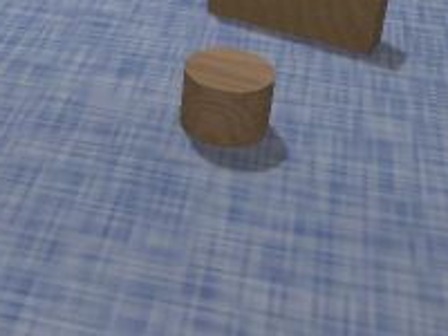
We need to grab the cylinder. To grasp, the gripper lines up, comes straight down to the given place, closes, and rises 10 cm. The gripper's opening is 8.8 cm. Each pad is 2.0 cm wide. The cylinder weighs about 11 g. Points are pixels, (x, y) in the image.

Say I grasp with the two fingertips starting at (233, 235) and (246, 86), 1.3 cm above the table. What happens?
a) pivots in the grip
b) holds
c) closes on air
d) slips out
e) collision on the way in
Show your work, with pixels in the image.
Way in: a finger hits the cylinder at (223, 58).
Answer: e
